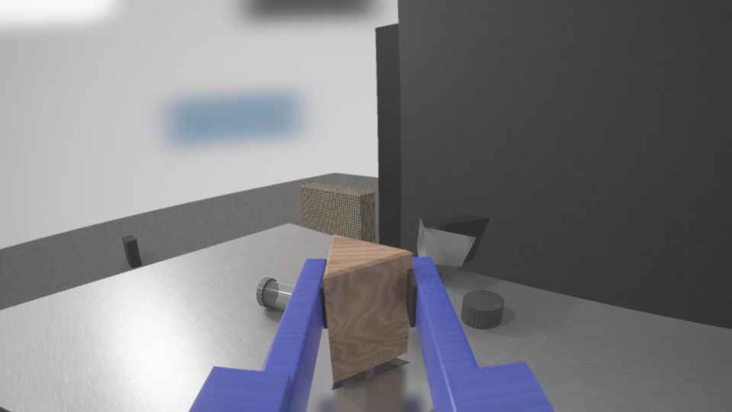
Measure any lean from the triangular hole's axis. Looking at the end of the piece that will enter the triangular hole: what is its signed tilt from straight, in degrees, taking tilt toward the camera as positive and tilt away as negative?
-5°

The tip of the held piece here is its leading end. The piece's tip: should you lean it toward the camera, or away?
toward

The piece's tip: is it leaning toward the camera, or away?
away

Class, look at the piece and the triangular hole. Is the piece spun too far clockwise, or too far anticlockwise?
anticlockwise
